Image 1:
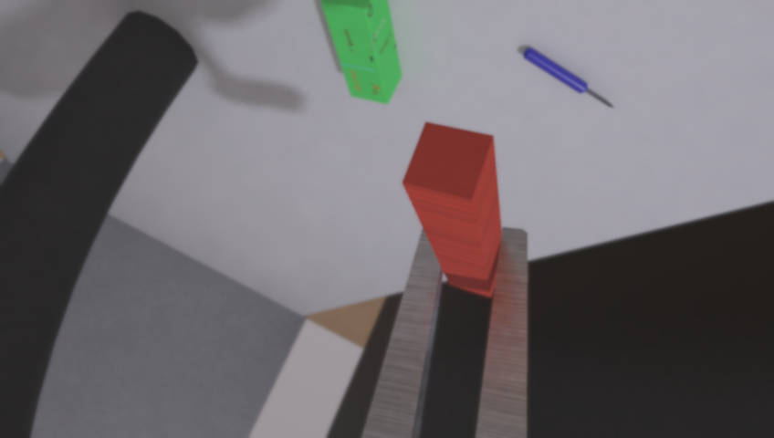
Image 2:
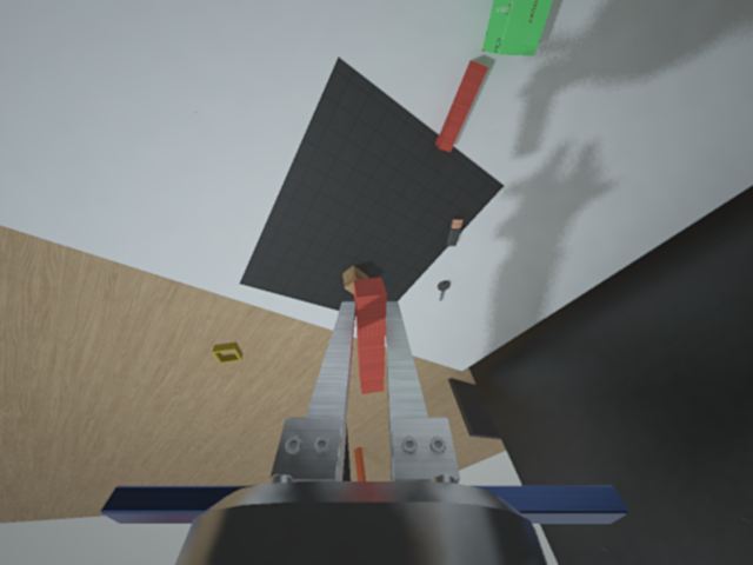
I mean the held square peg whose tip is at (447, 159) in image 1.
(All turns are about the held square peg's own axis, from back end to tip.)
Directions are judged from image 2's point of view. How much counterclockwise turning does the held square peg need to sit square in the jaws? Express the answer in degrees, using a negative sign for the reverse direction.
-9.9
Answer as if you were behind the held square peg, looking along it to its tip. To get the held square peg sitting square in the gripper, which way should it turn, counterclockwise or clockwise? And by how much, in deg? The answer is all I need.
clockwise, 9.9°
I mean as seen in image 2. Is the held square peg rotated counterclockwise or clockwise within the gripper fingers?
counterclockwise
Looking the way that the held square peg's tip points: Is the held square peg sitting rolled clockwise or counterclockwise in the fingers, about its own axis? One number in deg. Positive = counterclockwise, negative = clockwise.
9.9
